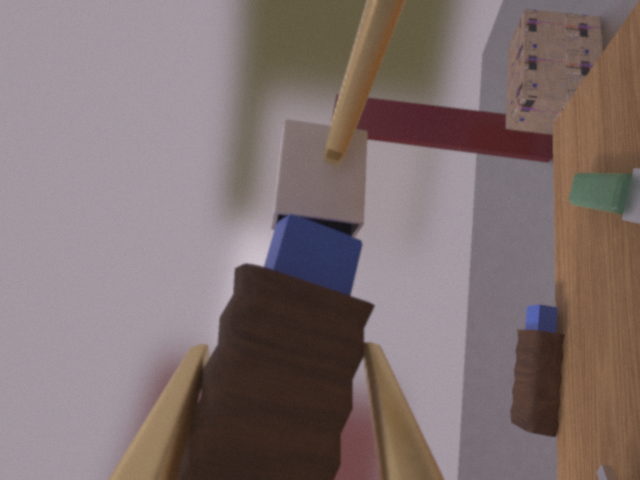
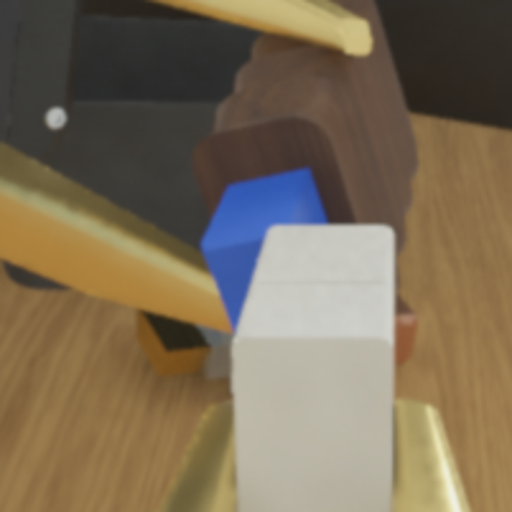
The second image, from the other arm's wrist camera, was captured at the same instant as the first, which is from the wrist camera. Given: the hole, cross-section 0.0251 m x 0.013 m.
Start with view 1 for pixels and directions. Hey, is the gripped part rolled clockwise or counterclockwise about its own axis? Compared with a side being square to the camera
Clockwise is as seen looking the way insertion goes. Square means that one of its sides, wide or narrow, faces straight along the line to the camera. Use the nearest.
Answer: clockwise
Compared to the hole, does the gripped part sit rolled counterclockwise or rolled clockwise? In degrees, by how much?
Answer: clockwise, 15 deg
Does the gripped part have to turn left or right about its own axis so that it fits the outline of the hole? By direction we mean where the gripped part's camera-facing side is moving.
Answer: left
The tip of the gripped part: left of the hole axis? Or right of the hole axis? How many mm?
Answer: right, 1.2 mm
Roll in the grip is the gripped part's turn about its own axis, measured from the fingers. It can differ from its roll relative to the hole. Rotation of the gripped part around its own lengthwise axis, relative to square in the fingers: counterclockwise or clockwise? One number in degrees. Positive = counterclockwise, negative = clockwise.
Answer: -23
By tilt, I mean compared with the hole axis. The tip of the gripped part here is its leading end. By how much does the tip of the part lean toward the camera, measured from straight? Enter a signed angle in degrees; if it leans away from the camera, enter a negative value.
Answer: 4°
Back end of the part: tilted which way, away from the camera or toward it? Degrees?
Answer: Away from the camera, 4°
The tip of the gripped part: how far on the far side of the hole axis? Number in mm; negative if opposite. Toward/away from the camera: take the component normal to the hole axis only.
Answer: -7.8
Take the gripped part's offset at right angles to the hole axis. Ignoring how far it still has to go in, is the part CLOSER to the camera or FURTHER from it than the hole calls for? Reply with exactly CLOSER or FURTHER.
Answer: CLOSER
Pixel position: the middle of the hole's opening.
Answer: (316, 226)
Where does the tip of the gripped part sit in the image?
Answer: (319, 230)
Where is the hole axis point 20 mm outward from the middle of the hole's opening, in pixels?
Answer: (311, 288)
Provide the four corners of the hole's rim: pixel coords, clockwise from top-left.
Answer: (277, 213), (360, 223), (350, 238), (274, 228)
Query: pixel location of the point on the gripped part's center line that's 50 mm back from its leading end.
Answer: (273, 405)
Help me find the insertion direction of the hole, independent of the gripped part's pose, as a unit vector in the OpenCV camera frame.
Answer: [0.07, -0.93, 0.36]
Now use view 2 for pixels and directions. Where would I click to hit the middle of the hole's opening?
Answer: (331, 330)
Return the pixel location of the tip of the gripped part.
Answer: (271, 318)
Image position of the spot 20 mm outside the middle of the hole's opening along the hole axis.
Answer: (339, 271)
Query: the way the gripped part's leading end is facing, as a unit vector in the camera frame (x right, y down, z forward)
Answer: [-0.09, 0.40, -0.91]
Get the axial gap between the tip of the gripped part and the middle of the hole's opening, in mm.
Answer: 4.3 mm
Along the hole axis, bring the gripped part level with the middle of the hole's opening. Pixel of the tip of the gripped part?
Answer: (268, 332)
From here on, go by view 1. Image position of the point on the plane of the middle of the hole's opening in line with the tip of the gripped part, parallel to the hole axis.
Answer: (320, 217)
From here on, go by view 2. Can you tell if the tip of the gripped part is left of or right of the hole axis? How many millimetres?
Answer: left, 7.7 mm
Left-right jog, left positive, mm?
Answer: -7.7 mm
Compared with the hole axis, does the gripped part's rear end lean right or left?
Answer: right
